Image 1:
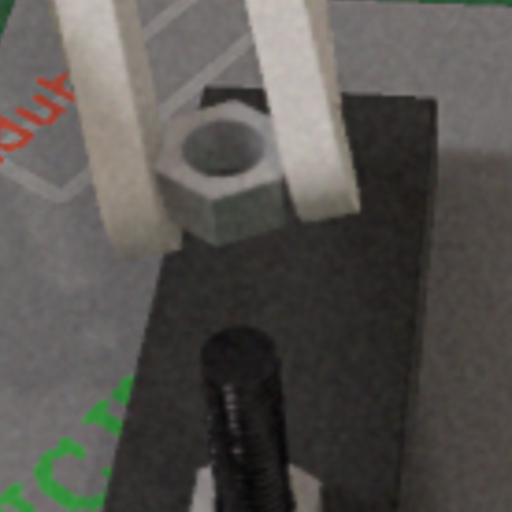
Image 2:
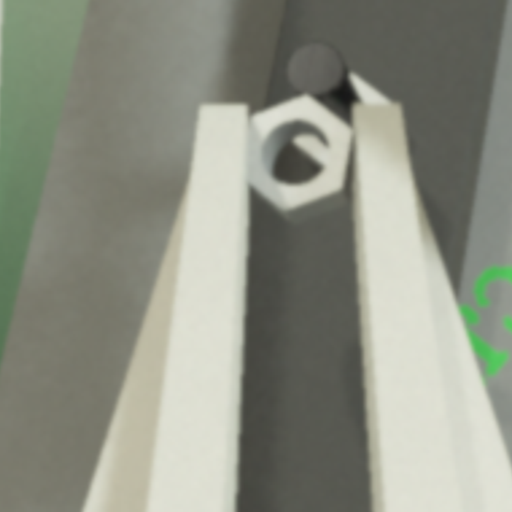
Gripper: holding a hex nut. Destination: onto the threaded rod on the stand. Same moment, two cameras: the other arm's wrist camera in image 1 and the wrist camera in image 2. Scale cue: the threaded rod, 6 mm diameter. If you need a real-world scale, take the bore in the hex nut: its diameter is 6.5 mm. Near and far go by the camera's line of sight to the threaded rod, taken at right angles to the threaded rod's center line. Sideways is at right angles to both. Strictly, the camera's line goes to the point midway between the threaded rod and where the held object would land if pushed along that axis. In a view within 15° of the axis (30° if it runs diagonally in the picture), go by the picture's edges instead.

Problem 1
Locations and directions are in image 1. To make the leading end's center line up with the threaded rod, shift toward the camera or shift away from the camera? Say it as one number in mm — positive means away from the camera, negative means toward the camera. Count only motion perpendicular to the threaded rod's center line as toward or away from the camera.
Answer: -12

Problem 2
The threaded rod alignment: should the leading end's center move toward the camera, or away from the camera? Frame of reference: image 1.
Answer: Toward

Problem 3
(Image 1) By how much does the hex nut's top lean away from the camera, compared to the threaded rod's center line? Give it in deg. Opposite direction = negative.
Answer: 0
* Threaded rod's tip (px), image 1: [239, 354]
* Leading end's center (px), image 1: [228, 197]
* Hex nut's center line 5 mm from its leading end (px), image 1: [223, 149]
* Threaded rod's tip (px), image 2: [314, 68]
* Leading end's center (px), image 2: [305, 168]
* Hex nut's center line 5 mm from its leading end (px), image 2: [295, 152]
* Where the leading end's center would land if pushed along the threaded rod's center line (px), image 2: [314, 182]
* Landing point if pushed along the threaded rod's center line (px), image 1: [232, 239]

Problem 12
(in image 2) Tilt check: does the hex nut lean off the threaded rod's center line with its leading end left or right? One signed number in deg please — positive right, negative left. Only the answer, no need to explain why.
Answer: 0
